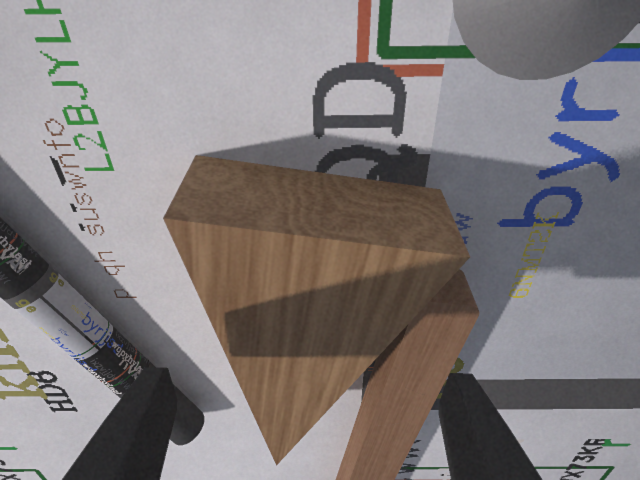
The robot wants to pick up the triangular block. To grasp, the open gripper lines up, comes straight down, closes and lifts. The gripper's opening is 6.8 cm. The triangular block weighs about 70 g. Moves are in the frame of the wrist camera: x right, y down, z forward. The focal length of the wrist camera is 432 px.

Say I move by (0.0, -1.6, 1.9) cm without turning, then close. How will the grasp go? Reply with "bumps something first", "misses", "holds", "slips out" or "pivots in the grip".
holds
